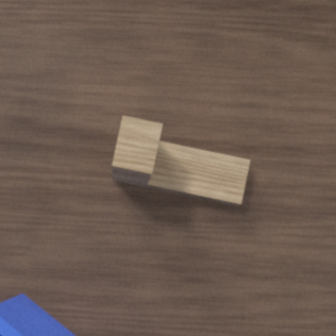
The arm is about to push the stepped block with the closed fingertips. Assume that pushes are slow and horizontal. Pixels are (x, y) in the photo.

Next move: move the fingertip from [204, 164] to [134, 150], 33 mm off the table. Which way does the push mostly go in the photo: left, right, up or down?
left

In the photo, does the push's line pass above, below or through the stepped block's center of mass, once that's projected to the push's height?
Through it

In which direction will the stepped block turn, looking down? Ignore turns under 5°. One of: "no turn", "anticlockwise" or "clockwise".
no turn
